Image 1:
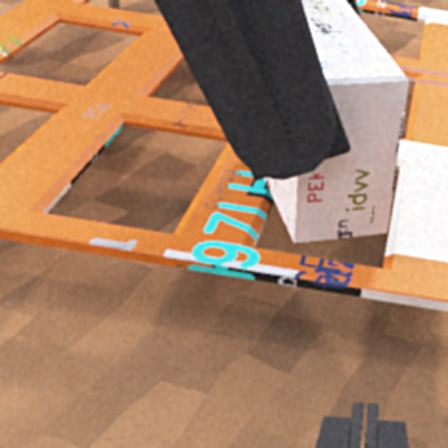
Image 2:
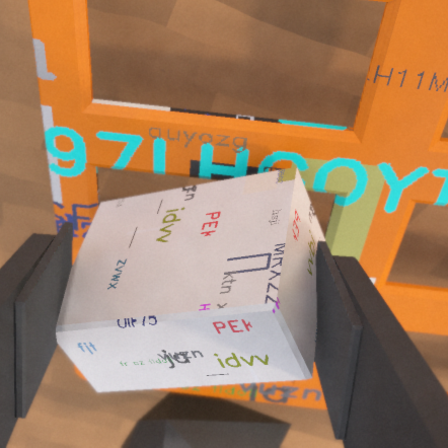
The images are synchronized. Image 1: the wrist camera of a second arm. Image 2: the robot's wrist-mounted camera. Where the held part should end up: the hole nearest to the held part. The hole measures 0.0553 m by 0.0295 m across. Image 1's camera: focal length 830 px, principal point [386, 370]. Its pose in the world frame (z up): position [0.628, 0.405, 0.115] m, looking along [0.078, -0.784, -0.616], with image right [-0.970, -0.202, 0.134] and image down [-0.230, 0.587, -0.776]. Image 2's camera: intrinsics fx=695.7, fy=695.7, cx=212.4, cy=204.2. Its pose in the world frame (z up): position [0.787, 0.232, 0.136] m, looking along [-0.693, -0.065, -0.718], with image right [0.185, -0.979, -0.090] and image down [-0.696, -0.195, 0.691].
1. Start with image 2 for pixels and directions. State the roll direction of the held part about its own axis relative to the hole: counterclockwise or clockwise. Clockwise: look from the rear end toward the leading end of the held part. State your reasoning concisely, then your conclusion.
Across its leading end, its midline runs from [125, 232] to [308, 203]
Matched to the hole, that would run from [115, 201] to [310, 236]
So it's rolled about 26° counterclockwise
=> Counterclockwise

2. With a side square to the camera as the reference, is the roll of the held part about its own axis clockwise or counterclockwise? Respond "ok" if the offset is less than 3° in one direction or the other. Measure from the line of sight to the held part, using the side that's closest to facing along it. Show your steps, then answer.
Across its leading end, its midline runs from [125, 232] to [308, 203]
Square to the camera, that would run from [116, 192] to [308, 244]
So it's rolled about 32° counterclockwise
=> Counterclockwise

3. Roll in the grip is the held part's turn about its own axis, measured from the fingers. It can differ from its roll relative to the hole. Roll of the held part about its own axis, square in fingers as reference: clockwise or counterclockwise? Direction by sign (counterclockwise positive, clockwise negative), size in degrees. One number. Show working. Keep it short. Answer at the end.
Across its leading end, its midline runs from [125, 232] to [308, 203]
Square in the fingers, that would run from [115, 201] to [310, 236]
So it's rolled about 26° counterclockwise
=> 26

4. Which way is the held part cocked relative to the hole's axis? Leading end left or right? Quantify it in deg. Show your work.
Leading end at [212, 218]
30 mm back along its center line: [184, 320]
If it were straight, that would be at [198, 323]
The difference has a component of 14.2 px left
At about 4.96 px/mm, that's 14.2 / 4.96 = 2.9 mm
Its rear end leans asin(2.9 / 30) = 6° that way, so its leading end points right
=> 6° right

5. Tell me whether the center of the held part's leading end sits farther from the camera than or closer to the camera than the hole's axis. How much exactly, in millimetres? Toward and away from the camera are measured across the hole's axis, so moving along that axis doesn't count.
6.1 mm closer
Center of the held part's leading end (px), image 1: [311, 184]
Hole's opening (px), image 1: [334, 198]
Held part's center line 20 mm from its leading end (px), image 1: [316, 109]
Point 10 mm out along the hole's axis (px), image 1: [338, 160]
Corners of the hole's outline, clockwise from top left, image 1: [295, 144], [401, 161], [383, 264], [252, 242]
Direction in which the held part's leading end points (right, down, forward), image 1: [-0.12, 0.72, 0.69]
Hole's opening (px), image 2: [211, 228]
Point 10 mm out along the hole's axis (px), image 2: [207, 259]
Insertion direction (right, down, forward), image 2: [0.09, -0.69, 0.72]
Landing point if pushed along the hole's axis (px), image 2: [213, 211]
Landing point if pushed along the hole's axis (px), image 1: [310, 194]
